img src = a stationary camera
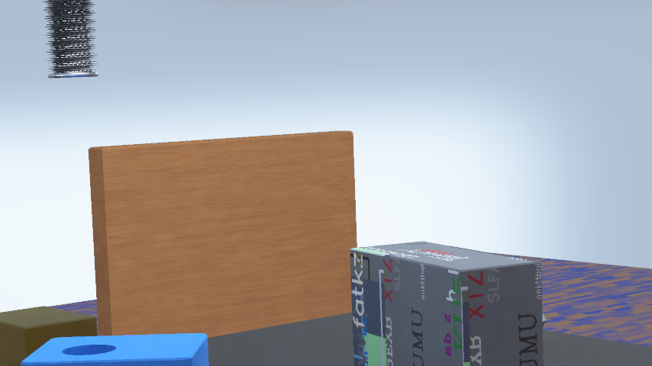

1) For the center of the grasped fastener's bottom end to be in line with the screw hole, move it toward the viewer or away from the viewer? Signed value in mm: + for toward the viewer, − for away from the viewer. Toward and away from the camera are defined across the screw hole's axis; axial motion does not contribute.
-0.2
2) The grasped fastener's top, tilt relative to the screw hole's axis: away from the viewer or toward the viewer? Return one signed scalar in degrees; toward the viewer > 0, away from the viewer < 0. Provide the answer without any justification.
0
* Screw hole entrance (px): (88, 349)
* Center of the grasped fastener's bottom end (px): (73, 77)
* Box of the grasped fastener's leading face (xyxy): [49, 76, 97, 78]
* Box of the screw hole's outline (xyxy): [61, 344, 116, 355]
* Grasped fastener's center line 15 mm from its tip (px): (70, 27)
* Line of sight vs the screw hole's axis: 79 deg
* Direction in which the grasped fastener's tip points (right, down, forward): [0.04, 0.99, 0.10]
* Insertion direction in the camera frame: [0.04, 0.99, 0.10]
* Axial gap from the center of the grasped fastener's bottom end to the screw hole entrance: 84.6 mm
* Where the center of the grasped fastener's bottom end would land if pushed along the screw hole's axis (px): (88, 349)
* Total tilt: 0 deg
